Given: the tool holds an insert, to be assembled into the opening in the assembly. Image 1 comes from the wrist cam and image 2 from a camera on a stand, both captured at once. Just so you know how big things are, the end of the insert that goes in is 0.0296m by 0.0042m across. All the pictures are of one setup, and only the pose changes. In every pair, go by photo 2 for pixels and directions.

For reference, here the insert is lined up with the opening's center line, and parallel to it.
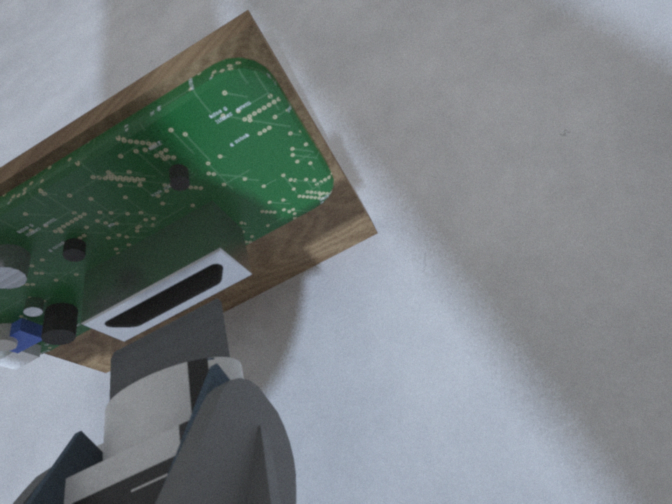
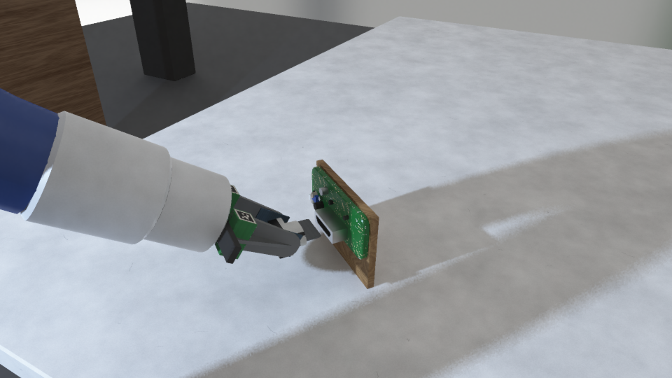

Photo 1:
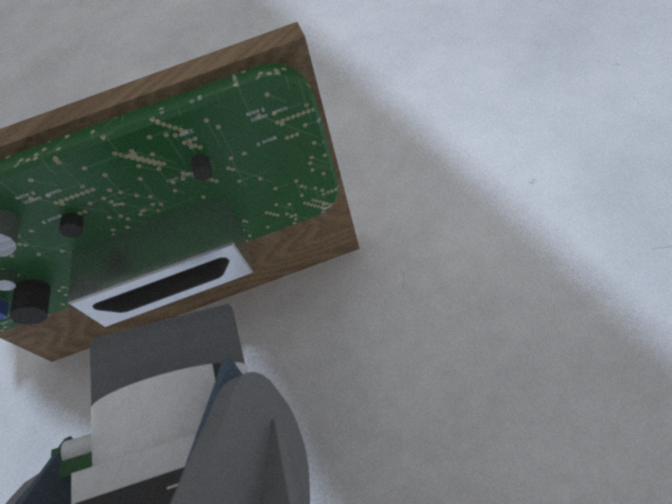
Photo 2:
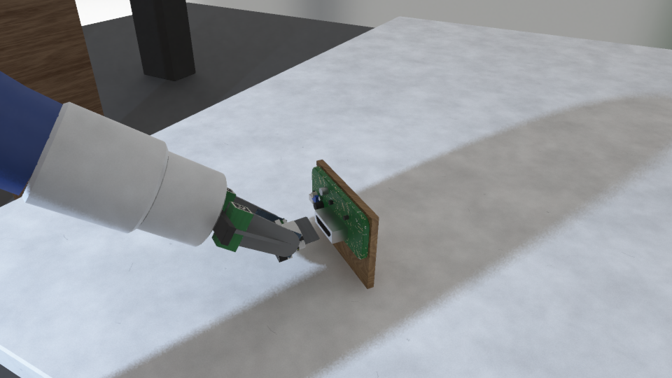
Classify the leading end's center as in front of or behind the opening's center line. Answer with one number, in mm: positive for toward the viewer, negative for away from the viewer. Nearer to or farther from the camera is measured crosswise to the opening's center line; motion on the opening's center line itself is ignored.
-0.6
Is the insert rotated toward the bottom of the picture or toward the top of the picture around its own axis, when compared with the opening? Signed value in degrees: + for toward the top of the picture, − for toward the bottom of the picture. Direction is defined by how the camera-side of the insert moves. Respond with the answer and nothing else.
-13
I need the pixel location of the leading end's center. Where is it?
(313, 228)
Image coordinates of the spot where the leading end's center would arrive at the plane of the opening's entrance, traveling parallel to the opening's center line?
(322, 226)
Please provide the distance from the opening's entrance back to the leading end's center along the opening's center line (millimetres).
9.4 mm
